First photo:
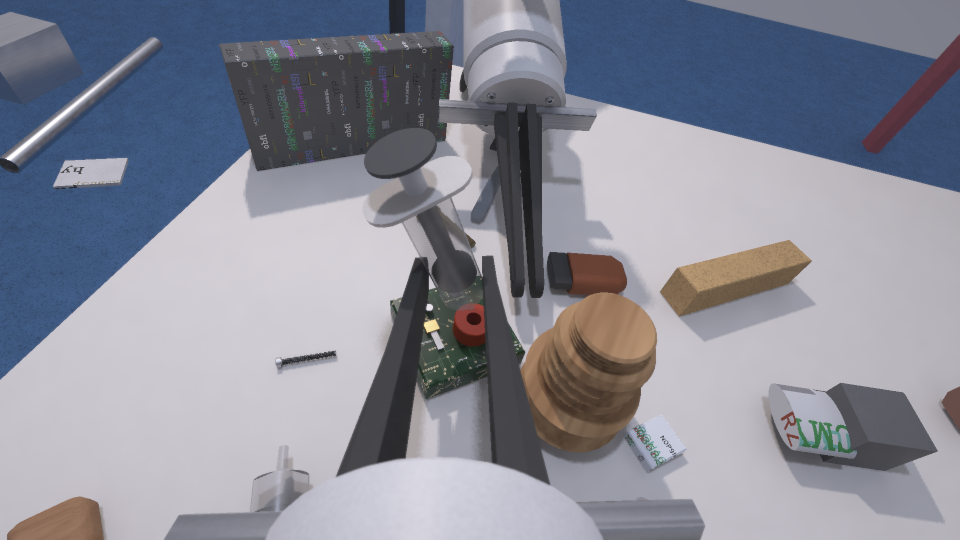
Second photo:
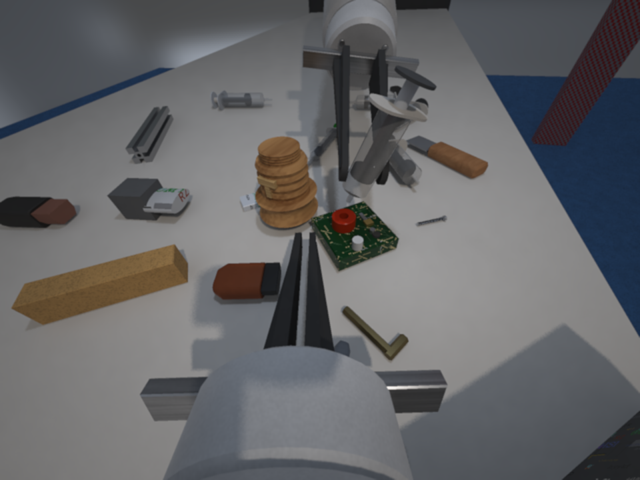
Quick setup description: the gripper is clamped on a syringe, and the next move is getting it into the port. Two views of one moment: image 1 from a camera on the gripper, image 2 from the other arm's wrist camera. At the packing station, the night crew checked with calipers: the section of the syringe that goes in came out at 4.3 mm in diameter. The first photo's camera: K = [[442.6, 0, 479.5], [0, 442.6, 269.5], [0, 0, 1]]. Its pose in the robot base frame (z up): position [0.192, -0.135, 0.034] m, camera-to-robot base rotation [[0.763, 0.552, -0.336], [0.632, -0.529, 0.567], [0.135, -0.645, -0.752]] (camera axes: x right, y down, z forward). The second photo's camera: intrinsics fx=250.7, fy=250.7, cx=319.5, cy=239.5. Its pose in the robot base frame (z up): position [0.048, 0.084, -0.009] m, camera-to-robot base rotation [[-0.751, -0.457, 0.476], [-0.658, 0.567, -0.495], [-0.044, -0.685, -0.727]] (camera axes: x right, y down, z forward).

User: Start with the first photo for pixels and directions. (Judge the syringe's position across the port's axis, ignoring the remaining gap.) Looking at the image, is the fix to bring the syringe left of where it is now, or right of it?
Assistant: The fix is to bring it right.
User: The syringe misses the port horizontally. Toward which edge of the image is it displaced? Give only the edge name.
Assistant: left
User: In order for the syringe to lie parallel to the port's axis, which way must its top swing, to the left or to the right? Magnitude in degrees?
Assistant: right, 21°
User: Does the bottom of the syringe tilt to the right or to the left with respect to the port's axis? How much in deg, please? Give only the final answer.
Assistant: right, 21°
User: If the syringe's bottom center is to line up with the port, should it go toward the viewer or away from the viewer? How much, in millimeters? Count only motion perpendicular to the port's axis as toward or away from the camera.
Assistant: away, 2.7 mm
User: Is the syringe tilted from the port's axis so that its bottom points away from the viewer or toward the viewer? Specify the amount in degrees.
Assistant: away, 4°
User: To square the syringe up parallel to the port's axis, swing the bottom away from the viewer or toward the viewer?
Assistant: toward
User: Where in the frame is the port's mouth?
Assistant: (473,318)
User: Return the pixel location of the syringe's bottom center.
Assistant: (470,307)
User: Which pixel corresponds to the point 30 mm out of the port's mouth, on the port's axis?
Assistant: (483,278)
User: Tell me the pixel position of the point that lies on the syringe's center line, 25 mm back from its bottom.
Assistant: (454,271)
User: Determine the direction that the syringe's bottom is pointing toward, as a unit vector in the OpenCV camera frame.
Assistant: [0.24, 0.63, 0.74]
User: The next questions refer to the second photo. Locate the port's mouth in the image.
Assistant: (343,215)
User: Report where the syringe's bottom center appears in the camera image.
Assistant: (348,201)
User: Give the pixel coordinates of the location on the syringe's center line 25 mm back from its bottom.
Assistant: (363,173)
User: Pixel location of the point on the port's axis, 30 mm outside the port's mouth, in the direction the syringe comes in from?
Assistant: (344,182)
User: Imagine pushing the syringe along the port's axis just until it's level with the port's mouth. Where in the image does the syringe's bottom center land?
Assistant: (347,213)
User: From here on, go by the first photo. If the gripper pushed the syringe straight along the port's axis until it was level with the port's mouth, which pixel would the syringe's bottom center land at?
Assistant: (467,322)
